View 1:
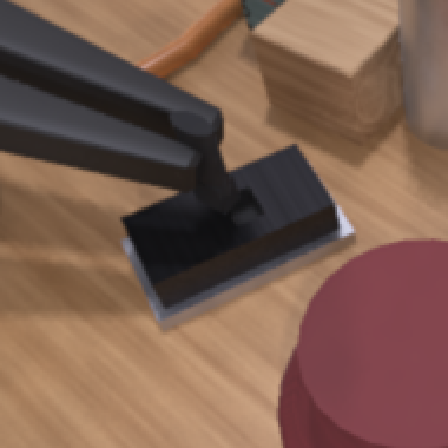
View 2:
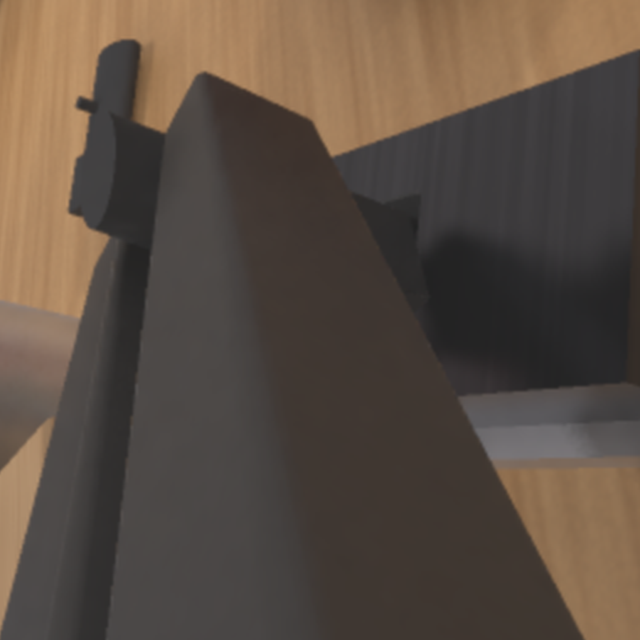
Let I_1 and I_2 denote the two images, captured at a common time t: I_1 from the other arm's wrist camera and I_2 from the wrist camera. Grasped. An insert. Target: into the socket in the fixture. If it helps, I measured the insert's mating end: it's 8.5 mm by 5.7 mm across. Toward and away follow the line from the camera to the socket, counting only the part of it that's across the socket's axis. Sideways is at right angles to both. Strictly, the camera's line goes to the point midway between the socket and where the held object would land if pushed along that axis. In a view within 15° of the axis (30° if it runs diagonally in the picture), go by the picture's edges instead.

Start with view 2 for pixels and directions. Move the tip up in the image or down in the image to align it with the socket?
Up
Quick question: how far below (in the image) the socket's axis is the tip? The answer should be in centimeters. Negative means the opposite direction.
0.13
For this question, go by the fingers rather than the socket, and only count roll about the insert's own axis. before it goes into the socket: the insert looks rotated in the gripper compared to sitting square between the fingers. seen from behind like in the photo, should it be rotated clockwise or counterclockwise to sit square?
counterclockwise
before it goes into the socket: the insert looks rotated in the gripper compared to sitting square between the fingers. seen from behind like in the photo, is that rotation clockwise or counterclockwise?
clockwise
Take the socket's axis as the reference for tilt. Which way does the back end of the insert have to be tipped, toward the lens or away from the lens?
Toward the lens
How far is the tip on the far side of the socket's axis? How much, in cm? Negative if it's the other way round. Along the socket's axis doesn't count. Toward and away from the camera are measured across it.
-0.51
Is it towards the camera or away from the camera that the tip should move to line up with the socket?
Away
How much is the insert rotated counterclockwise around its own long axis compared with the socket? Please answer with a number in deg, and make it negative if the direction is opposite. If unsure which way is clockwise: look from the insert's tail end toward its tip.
29.4
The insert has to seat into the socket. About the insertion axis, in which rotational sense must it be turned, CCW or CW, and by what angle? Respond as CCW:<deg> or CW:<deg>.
CW:29.4
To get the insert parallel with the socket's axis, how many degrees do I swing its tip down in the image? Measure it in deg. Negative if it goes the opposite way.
-2.4
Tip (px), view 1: (218, 199)
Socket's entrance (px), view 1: (243, 205)
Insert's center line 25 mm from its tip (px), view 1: (192, 125)
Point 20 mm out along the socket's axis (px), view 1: (222, 146)
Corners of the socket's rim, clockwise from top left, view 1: (222, 197), (249, 186), (265, 213), (237, 225)
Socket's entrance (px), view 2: (388, 255)
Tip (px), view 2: (398, 276)
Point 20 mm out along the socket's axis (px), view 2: (171, 188)
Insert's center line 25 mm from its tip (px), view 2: (107, 171)
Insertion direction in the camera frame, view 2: [0.86, 0.31, 0.41]
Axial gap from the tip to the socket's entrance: 0.20 cm
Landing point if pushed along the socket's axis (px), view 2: (419, 283)
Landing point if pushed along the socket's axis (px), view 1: (221, 205)
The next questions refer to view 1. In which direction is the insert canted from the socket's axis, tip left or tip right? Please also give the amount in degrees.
Left, 1.1 deg
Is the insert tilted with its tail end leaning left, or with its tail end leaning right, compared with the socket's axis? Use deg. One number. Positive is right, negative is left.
1.1
